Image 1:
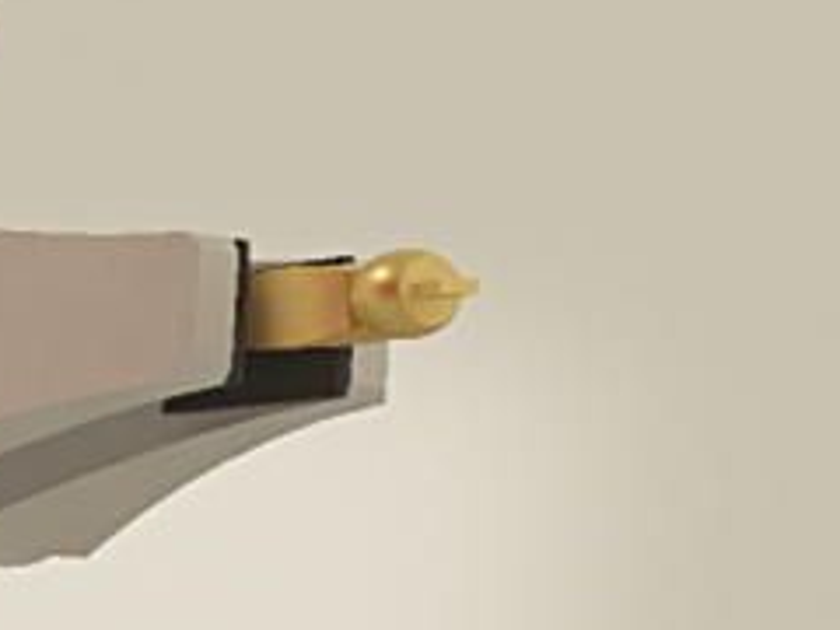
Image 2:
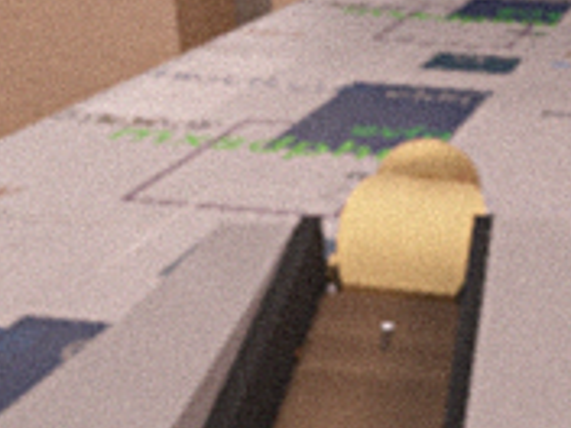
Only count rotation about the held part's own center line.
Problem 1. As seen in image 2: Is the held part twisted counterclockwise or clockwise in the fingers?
Clockwise
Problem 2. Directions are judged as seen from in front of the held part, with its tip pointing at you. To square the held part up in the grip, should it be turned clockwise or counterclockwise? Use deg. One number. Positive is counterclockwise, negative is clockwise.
-9
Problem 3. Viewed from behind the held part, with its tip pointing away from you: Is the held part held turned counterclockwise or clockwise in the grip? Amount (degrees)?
9° clockwise
